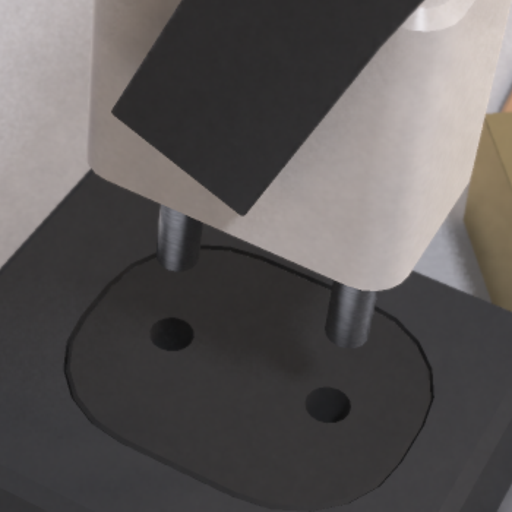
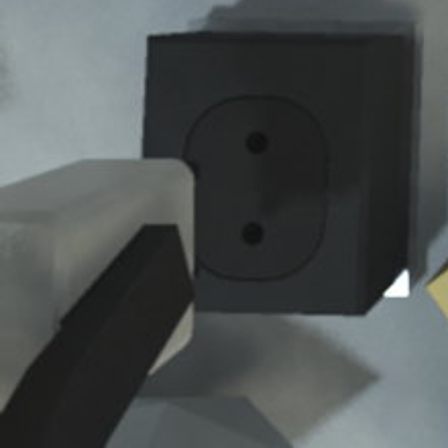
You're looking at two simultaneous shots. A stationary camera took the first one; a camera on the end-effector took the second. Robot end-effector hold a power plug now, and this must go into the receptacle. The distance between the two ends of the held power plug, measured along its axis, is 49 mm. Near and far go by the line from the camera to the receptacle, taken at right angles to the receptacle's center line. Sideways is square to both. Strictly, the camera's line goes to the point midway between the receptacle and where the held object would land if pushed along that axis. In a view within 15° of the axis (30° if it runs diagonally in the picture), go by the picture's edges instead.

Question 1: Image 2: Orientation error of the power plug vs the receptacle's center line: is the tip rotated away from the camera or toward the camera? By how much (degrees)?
Away, 0.2°
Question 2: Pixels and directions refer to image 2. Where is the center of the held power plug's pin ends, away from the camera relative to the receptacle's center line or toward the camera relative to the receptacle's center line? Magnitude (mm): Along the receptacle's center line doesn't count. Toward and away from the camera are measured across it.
Away, 4.6 mm
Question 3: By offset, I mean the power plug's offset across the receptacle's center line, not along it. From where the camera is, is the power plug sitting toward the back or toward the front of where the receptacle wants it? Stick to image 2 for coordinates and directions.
back
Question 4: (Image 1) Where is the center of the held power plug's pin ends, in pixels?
(260, 296)
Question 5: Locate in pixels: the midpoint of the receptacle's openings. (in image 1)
(248, 369)
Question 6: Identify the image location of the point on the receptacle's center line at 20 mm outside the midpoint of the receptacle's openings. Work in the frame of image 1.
(259, 237)
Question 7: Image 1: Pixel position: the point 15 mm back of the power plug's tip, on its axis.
(275, 188)
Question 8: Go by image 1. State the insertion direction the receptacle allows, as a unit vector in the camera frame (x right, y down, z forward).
[-0.04, 0.76, 0.65]
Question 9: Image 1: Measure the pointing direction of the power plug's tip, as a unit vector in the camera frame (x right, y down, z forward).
[-0.08, 0.76, 0.65]
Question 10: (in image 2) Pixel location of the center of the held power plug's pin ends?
(190, 221)
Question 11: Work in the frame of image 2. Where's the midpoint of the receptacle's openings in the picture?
(254, 188)
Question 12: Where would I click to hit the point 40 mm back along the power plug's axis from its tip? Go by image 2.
(30, 308)
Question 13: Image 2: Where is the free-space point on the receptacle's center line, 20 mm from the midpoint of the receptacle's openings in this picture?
(200, 213)
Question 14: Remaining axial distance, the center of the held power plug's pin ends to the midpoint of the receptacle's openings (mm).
16.4 mm
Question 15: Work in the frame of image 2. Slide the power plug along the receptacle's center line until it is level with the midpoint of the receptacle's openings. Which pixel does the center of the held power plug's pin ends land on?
(235, 199)
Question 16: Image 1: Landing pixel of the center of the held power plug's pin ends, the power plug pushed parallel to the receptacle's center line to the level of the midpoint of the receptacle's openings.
(251, 402)
